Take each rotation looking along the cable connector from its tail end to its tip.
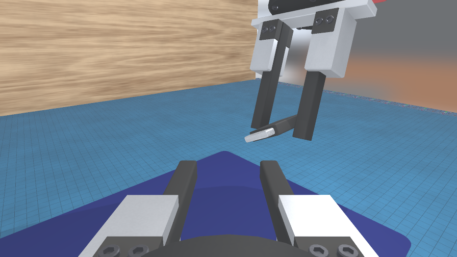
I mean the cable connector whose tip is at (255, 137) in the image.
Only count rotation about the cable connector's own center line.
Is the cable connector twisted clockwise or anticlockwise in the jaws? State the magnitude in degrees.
Clockwise, 23°
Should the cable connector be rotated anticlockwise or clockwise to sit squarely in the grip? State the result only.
Anticlockwise
